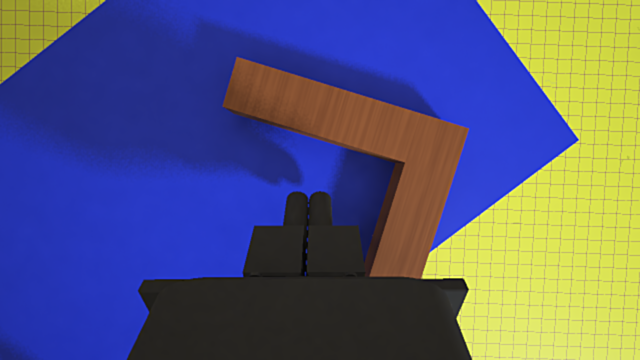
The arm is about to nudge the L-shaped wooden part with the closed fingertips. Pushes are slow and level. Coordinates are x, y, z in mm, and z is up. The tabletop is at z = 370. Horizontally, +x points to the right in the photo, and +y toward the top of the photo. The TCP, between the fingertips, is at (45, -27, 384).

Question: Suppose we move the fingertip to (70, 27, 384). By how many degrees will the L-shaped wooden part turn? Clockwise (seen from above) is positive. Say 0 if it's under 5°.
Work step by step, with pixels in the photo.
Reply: The push goes from (308, 199) to (352, 104).
In the photo, it goes mostly up.
The center of mass is at (367, 186).
The push's line passes left of the center of mass.
Pushing up, left of the center of mass, turns it clockwise.
Answer: 12

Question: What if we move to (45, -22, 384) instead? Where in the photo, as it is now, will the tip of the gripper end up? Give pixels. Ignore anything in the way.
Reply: (308, 192)

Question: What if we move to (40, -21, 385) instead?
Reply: (299, 189)
